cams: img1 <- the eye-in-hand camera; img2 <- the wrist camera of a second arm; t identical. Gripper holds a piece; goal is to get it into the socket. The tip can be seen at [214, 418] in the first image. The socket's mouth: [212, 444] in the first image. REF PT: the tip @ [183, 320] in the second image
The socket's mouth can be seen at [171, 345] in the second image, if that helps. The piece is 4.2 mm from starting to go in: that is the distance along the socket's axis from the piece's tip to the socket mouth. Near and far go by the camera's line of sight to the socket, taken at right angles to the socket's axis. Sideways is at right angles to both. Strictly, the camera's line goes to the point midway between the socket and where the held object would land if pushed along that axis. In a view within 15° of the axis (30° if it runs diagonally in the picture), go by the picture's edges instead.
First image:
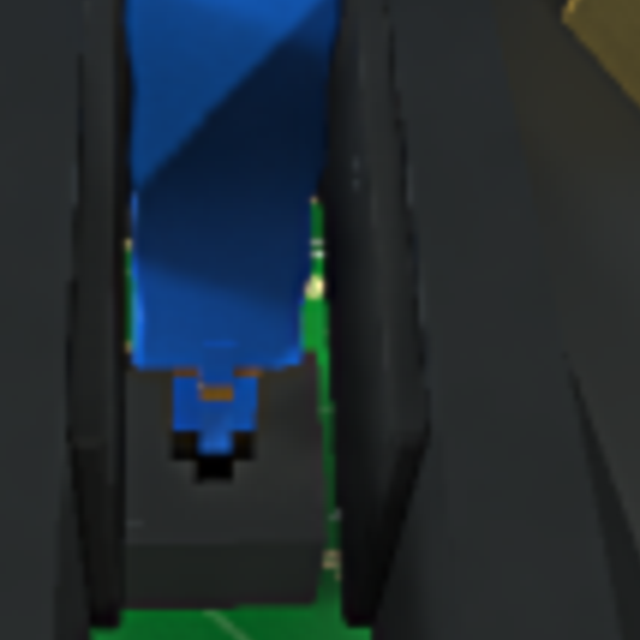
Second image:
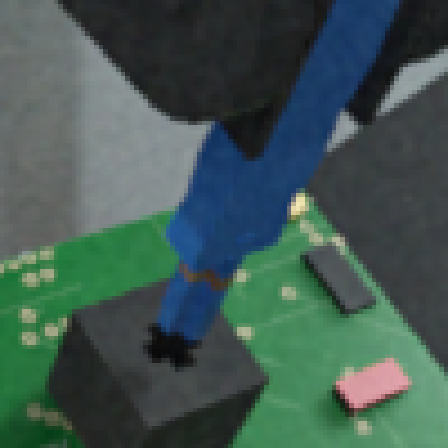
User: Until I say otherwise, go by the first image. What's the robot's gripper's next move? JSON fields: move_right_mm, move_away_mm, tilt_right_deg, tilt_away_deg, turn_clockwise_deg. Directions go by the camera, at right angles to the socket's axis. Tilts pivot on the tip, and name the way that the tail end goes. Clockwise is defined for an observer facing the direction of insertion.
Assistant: {"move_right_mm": 0.0, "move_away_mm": 0.0, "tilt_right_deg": 0, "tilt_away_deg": 0, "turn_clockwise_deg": 0}
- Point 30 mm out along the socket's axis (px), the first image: [222, 222]
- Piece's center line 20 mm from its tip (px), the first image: [220, 273]
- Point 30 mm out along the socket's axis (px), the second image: [268, 138]
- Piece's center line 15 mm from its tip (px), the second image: [229, 222]
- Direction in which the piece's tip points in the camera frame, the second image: [-0.24, 0.50, 0.83]
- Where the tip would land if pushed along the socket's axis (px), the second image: [171, 345]
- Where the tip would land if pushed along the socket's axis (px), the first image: [212, 444]
